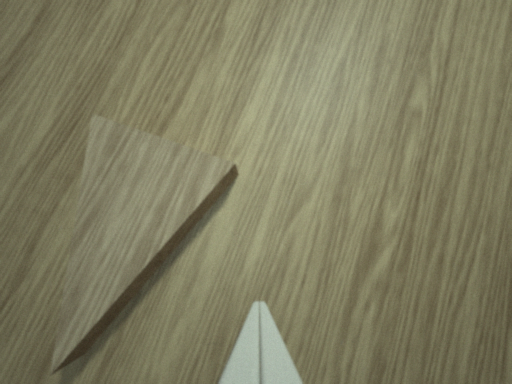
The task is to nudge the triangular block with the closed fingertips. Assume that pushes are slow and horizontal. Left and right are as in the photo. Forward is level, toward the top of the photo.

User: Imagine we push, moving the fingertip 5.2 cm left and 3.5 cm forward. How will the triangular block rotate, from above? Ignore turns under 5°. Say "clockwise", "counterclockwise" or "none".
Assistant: none
